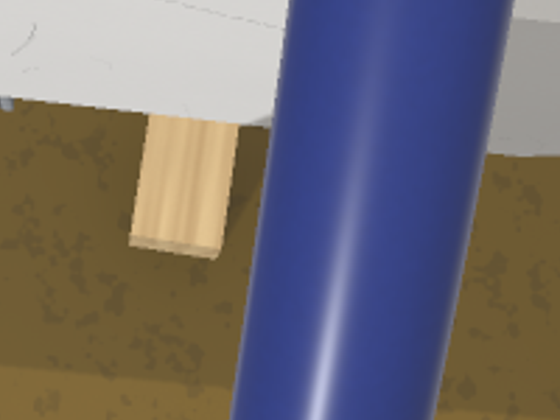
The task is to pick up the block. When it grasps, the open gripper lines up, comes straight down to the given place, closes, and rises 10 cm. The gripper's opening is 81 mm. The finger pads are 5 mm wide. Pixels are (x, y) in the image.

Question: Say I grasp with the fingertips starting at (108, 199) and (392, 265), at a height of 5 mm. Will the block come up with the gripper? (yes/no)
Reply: yes
